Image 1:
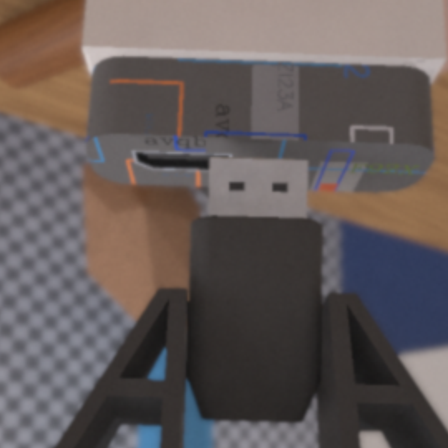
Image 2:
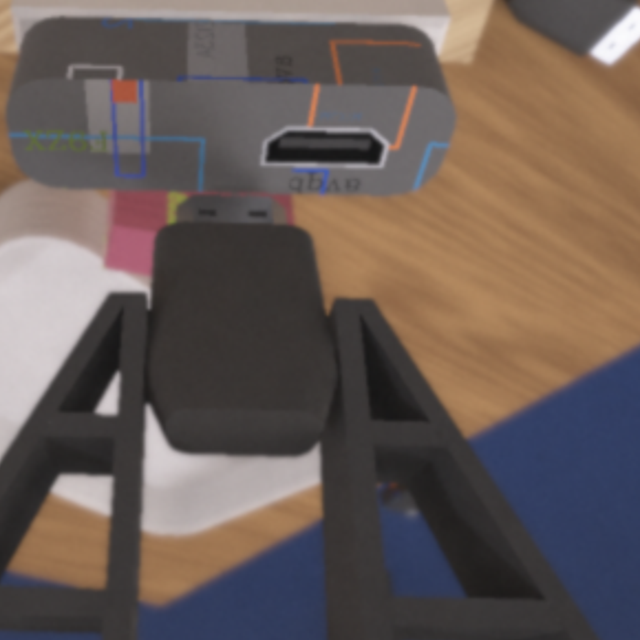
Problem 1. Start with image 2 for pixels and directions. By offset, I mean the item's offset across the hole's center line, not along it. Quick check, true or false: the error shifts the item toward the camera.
False
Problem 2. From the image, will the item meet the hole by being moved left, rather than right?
No
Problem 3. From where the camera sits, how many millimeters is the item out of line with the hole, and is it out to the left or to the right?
12.6 mm, to the left
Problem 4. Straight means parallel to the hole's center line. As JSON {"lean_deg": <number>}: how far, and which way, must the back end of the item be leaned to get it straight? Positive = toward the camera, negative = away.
{"lean_deg": -9}
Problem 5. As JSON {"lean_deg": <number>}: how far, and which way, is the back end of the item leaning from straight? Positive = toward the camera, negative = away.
{"lean_deg": 9}
